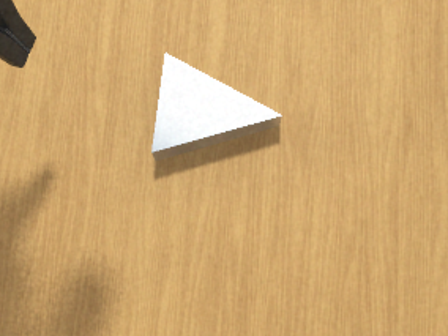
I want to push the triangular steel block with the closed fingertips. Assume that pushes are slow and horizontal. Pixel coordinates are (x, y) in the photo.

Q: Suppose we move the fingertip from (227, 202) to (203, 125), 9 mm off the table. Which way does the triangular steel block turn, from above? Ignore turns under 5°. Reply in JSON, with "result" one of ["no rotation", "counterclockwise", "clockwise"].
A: {"result": "no rotation"}

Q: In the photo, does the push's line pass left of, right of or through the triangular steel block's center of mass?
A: Through it

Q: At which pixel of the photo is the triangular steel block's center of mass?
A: (200, 112)
